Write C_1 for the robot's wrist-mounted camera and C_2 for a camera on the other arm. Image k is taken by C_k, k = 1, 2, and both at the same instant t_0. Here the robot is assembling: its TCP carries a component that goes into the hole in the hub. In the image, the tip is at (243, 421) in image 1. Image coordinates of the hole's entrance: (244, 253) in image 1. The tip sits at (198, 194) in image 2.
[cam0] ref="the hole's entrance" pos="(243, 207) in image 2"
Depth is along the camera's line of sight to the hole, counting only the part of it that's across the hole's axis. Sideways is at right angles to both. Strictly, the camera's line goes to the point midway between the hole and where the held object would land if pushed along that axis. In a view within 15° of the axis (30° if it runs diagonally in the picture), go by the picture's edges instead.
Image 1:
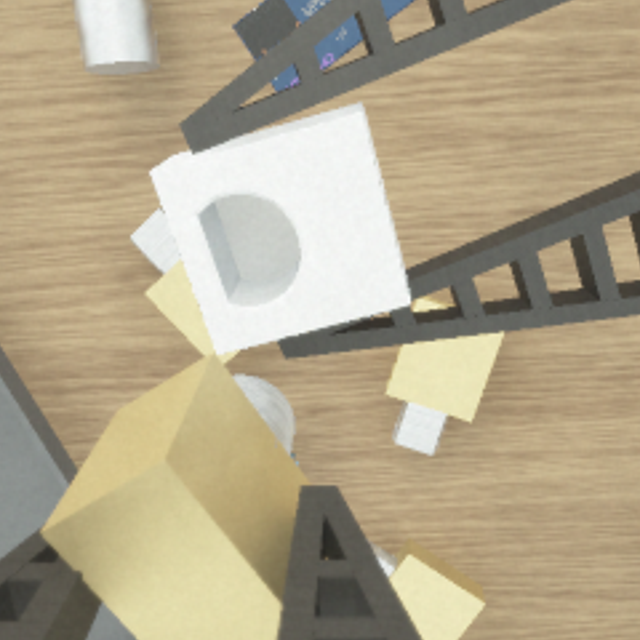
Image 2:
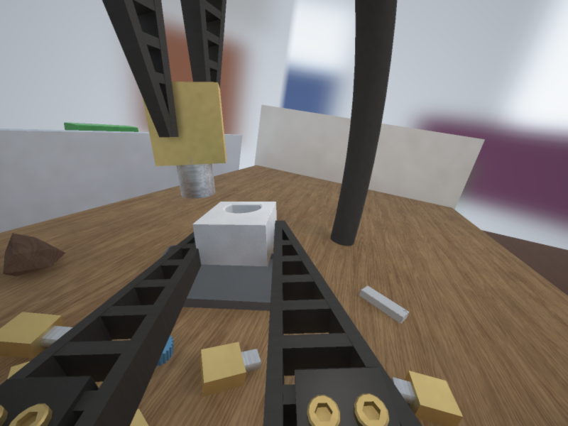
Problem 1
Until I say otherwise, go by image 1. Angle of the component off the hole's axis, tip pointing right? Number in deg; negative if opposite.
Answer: 0
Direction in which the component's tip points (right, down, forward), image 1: [-0.03, -0.46, 0.89]
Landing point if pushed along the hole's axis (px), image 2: (199, 202)
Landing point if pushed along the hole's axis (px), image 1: (246, 411)
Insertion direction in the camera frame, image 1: [-0.03, -0.46, 0.89]
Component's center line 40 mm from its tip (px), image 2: (186, 106)
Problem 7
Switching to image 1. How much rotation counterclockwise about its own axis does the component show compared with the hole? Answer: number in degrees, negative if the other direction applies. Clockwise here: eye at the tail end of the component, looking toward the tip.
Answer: +16
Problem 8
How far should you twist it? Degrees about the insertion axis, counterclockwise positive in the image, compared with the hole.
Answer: -16
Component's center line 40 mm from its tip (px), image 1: (201, 558)
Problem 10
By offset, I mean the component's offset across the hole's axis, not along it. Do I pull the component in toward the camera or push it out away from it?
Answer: Pull it in toward the camera, 23.6 mm.
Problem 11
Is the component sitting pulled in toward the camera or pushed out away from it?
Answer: Pushed out away from the camera, 23.6 mm.
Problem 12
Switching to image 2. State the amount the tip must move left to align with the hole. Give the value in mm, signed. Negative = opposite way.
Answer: -19.6
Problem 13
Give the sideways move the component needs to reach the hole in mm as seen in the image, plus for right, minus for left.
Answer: +19.6 mm
